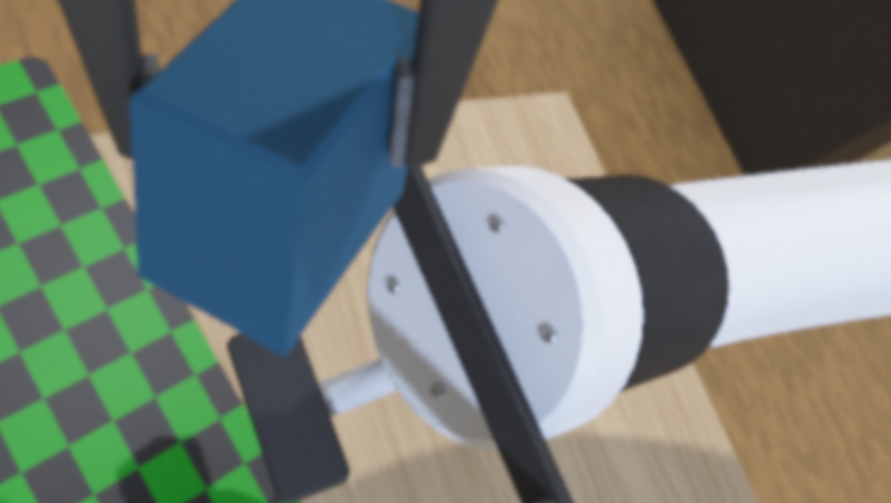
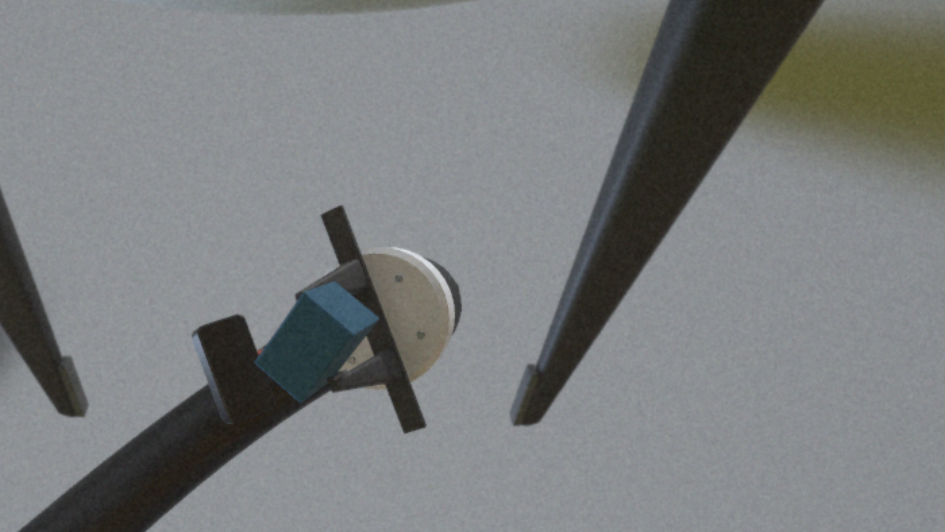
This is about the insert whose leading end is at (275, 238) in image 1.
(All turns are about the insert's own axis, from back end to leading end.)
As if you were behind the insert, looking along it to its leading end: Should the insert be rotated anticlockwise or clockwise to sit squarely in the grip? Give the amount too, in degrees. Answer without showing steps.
anticlockwise, 29 degrees

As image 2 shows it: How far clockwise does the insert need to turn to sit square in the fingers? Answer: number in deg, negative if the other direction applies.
29

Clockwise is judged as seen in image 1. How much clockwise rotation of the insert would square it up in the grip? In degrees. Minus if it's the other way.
-29

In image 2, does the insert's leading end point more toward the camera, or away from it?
toward

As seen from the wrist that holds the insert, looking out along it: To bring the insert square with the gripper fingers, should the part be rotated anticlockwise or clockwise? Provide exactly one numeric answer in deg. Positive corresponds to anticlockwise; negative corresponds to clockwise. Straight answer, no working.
29
